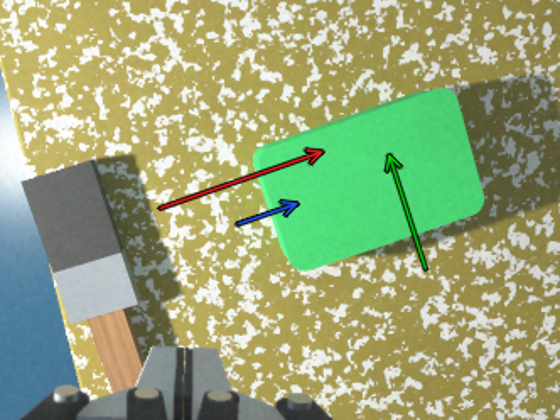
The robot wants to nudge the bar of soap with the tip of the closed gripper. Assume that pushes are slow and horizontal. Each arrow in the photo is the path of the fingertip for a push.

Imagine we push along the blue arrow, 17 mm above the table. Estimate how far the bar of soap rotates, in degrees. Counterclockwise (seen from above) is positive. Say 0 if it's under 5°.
0
